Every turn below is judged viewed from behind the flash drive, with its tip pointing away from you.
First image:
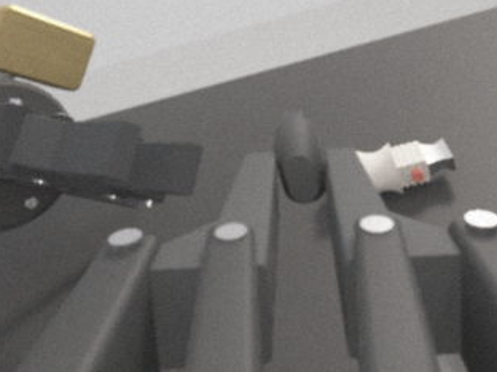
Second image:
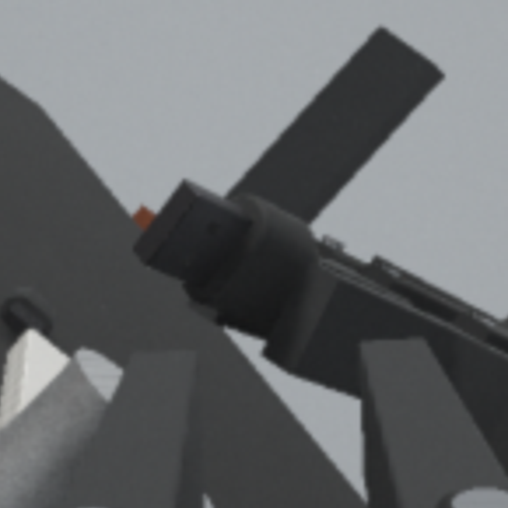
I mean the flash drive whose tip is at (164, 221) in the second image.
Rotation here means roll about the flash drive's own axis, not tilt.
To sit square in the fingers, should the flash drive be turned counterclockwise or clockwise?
Clockwise
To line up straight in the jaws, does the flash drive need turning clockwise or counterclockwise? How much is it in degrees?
13.0° clockwise
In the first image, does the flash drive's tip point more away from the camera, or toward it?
Away
